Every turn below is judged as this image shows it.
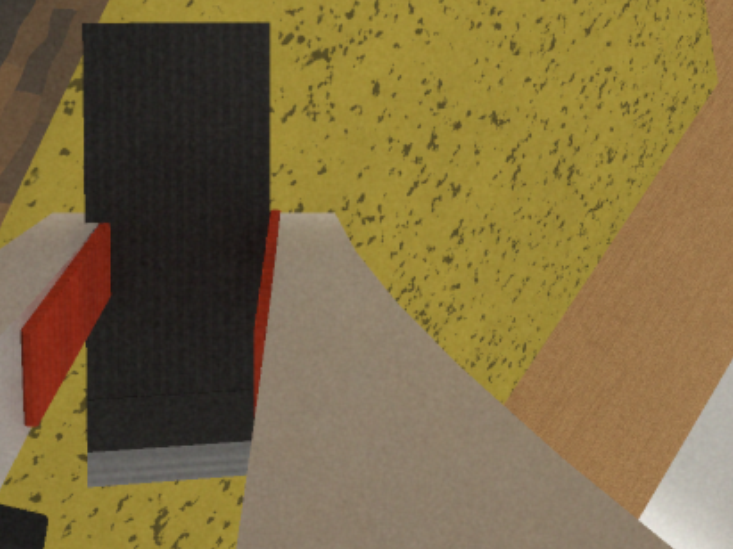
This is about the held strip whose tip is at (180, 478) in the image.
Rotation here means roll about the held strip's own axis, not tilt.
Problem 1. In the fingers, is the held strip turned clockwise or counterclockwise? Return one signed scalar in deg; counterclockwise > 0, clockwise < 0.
8
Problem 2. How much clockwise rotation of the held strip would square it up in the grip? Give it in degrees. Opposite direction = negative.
8
